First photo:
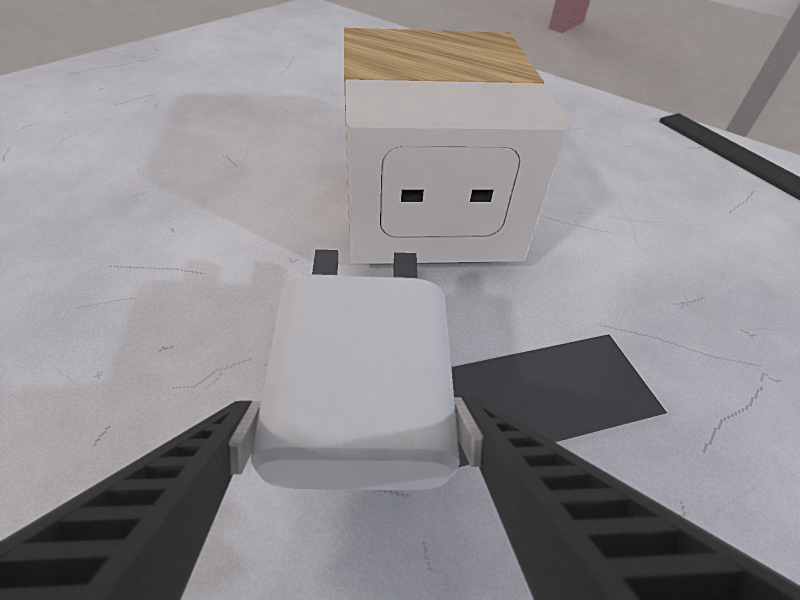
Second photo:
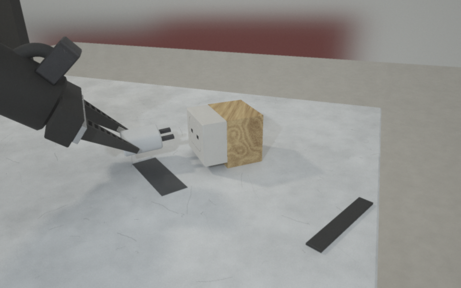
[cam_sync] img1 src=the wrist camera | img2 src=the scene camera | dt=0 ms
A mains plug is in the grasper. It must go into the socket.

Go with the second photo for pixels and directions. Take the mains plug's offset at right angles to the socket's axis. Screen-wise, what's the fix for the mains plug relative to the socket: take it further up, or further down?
Take it further down on the screen.
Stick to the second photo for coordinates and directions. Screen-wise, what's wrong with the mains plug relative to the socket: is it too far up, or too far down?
It's too far up on the screen.
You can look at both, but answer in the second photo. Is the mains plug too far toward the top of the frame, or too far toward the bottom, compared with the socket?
Too far toward the top
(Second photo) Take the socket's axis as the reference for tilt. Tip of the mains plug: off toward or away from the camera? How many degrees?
Toward, 5°
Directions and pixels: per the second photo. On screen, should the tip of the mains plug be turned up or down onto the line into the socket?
down
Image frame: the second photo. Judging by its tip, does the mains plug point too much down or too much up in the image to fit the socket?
up
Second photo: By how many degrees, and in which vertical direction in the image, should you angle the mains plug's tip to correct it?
3° down
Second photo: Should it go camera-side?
Yes.
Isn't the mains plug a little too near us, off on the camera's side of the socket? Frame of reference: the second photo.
No
